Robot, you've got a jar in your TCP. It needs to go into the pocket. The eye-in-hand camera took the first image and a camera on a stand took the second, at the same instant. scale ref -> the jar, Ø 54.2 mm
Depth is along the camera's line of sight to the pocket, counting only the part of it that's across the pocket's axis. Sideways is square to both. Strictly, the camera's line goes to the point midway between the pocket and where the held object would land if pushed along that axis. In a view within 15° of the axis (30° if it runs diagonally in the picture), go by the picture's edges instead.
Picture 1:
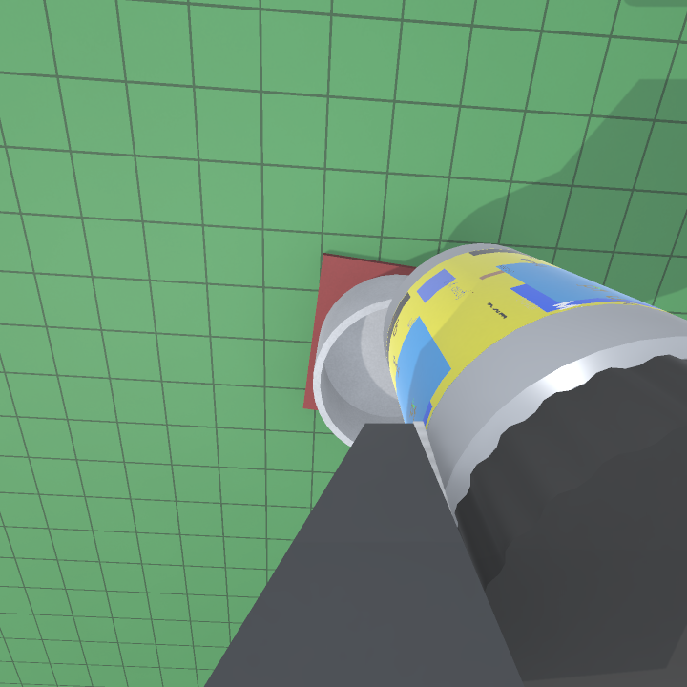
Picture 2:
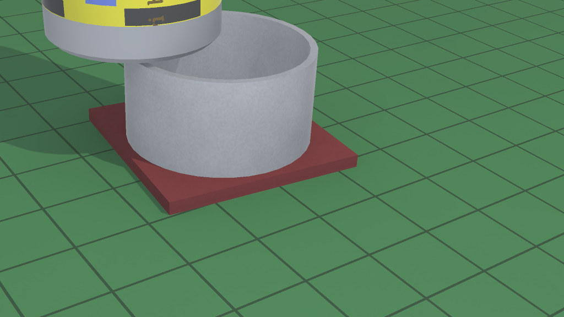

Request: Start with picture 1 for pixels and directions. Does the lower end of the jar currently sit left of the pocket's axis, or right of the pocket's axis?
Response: right

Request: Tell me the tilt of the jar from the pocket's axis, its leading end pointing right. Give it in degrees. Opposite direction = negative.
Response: -1.5

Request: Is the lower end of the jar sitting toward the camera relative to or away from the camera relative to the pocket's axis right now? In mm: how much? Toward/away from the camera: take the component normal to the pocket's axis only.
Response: 8.7 mm toward
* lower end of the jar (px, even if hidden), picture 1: (468, 330)
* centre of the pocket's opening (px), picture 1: (403, 385)
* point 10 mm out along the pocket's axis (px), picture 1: (407, 400)
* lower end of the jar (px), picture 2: (134, 33)
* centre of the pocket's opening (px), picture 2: (221, 43)
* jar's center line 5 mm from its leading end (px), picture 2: (133, 17)
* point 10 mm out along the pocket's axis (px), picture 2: (222, 12)
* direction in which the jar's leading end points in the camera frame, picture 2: [-0.04, 0.88, 0.48]
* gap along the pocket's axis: 0.8 mm
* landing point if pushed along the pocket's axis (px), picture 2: (134, 35)
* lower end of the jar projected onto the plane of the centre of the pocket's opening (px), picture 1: (468, 329)

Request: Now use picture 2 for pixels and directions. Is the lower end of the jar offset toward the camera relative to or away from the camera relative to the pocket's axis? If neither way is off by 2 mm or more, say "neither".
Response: away

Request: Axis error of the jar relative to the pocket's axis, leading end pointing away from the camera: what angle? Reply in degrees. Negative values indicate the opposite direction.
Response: -0.9
